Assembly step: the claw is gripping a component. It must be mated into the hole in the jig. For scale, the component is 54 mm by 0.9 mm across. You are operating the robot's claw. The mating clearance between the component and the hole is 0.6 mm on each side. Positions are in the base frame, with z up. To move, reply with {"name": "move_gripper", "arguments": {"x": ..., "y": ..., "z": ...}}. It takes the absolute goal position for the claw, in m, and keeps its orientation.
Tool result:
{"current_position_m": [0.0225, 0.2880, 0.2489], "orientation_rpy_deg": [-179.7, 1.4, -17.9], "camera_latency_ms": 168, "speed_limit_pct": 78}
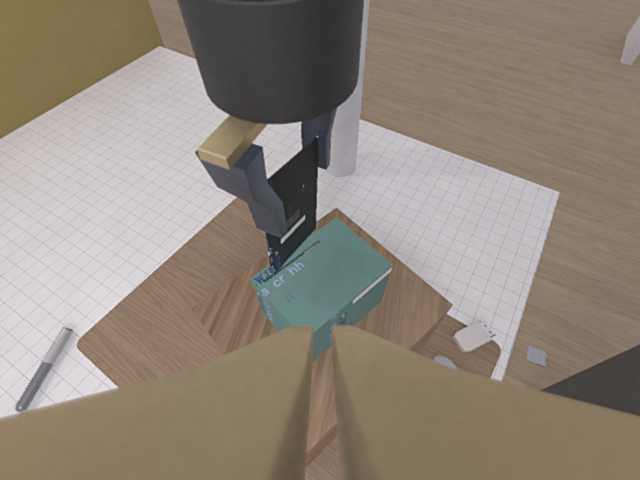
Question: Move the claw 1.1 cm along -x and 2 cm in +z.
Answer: {"name": "move_gripper", "arguments": {"x": 0.0115, "y": 0.2880, "z": 0.2689}}

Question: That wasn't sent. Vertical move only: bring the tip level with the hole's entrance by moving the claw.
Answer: {"name": "move_gripper", "arguments": {"x": 0.0225, "y": 0.2880, "z": 0.2337}}
